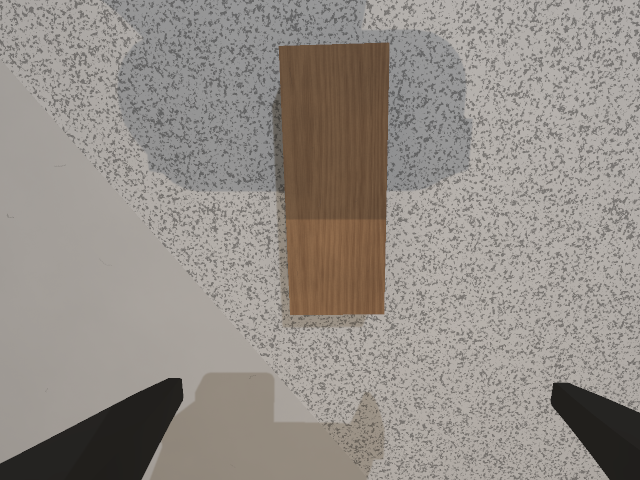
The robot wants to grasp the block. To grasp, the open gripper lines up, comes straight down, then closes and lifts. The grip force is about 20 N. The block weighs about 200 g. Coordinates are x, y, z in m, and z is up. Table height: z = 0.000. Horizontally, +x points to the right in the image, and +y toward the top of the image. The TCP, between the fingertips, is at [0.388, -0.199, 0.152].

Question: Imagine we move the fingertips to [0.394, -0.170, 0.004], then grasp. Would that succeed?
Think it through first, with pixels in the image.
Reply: Open fingertips: [276, 212] and [432, 212]
Their height above the table: 0.004 m
Way in: clear.
The fingers overlap it by 0.035 m from their tips.
Width at the pads: 0.057 m
Once gripped, the pads press on it head-on.
Weight: about 200 g
Center of mass: [335, 187], 0.017 m horizontally from the middle of where it's gripped
The pads can hold that.
Answer: Yes.

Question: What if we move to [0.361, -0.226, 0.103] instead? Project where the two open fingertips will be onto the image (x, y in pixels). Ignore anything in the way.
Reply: [170, 371] and [409, 374]

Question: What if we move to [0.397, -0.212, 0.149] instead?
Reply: [219, 422] and [572, 427]

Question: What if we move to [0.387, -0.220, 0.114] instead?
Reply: [223, 376] and [484, 379]
